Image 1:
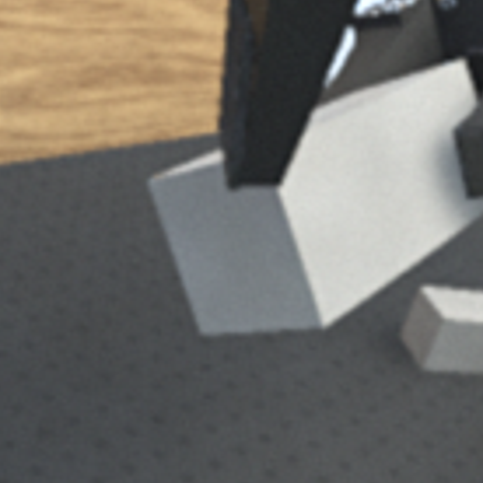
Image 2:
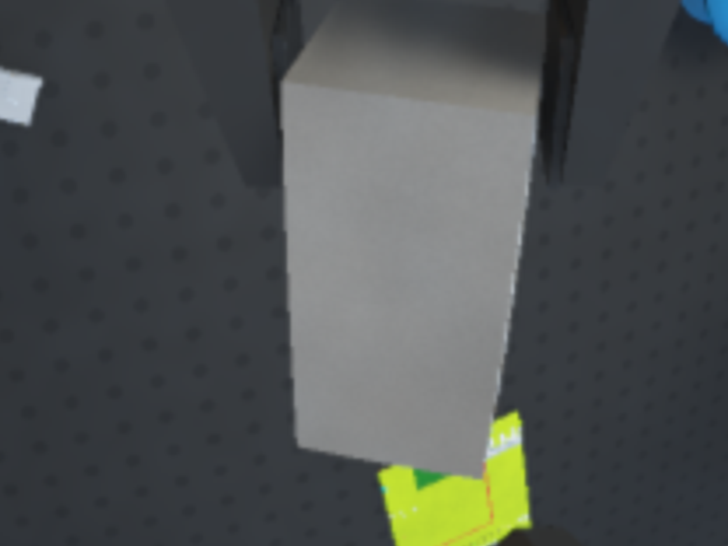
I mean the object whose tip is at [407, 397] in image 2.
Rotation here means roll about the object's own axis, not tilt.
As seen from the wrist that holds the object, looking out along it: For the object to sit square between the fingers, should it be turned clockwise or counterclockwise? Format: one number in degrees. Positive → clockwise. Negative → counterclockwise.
-10.3
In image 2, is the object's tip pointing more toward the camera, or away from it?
Away
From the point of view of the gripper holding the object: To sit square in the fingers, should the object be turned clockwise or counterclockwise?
Counterclockwise
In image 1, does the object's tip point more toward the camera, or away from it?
Toward
